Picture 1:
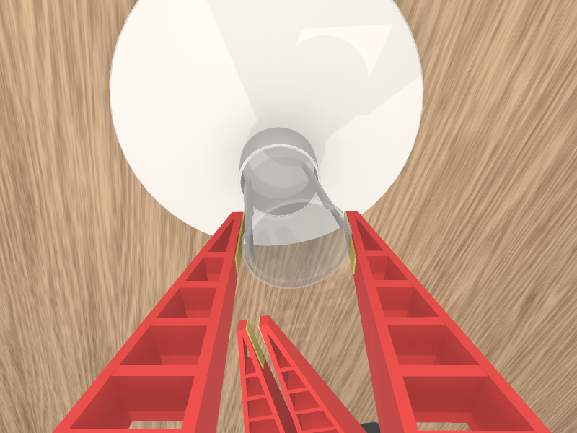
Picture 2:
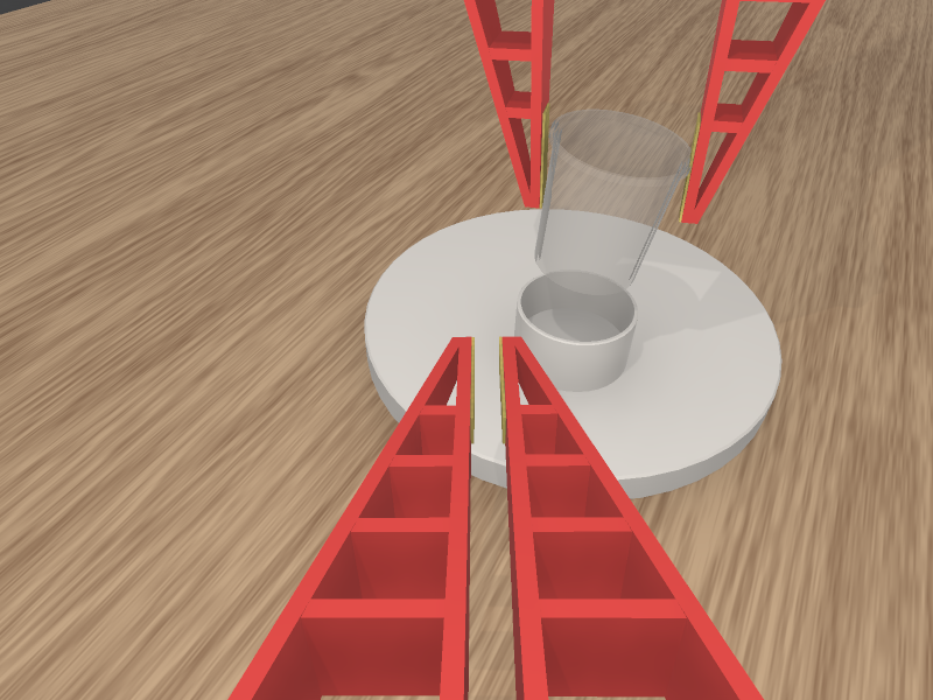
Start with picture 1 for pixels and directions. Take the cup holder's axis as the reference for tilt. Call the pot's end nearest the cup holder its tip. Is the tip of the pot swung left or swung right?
It's swung left.
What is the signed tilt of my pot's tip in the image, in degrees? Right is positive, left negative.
-7°
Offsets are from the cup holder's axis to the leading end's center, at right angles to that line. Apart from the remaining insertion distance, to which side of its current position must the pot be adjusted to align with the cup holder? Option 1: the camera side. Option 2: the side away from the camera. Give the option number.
2
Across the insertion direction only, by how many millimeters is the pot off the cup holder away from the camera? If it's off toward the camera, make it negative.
-3.9 mm
